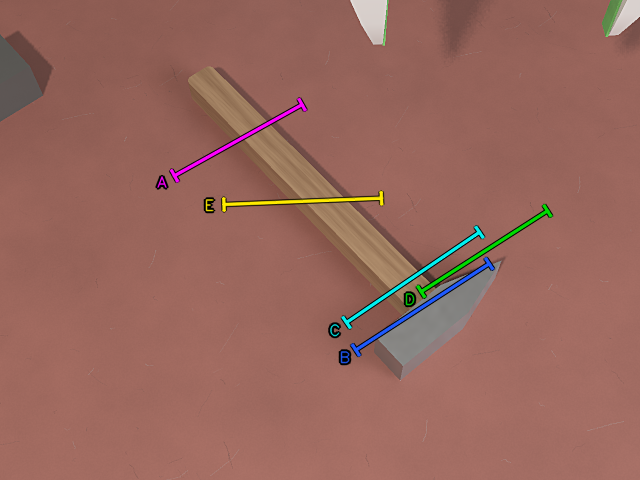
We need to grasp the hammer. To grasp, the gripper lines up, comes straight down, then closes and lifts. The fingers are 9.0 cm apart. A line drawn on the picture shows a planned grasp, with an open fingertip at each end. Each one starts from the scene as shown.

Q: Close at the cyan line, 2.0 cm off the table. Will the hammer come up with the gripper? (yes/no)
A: no

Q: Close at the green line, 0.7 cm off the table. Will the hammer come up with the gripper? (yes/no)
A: no

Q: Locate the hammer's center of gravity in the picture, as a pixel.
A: (413, 300)

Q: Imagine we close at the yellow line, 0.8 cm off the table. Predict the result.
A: It swings in the fingers, since they grip too far from its center of mass.

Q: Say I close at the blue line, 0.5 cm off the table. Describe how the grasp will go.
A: It's held firmly, and lifts cleanly.
